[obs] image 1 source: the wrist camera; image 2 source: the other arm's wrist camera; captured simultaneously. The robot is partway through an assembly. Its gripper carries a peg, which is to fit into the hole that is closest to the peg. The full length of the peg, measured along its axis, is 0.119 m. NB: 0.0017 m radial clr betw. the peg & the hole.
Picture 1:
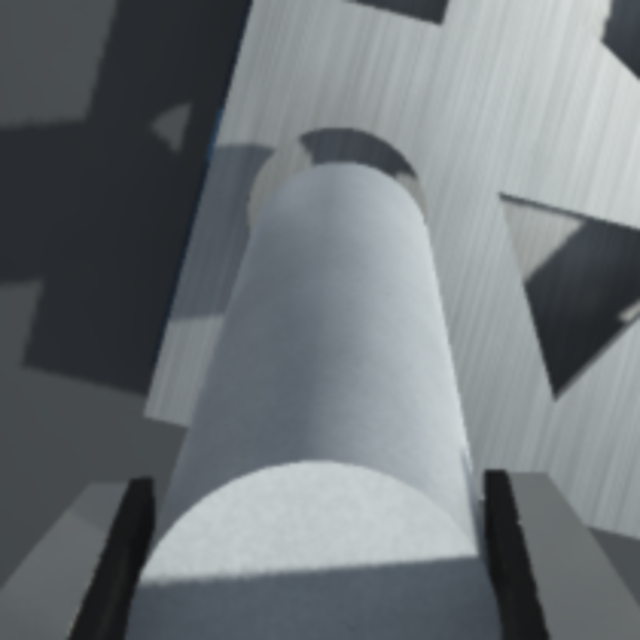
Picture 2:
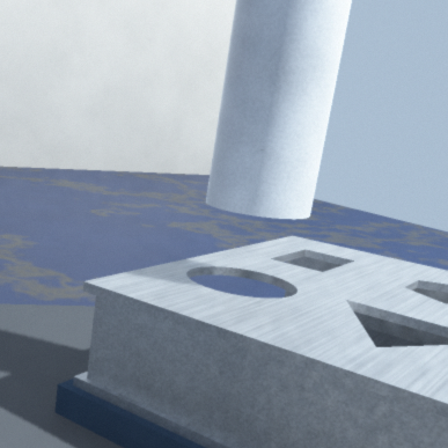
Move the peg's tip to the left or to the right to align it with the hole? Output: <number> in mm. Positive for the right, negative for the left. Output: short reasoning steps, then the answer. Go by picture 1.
Tip at (340, 251), hole at (337, 216)
Gap along the axis ≈ 24.0 mm
Pushed straight in, it lands at (342, 217)
Its miss has a component of 5.3 px to the right
Scale that way ≈ 5.13 px/mm
Offset = 5.3 / 5.13 = 1.0 mm
Final answer: -1.0
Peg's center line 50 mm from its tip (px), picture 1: (333, 353)
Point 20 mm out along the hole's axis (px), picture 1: (334, 244)
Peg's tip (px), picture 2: (256, 208)
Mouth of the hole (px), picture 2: (241, 281)
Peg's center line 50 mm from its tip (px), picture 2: (285, 39)
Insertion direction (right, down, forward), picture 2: [-0.10, 0.96, 0.27]
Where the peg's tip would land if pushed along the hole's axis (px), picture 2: (244, 282)
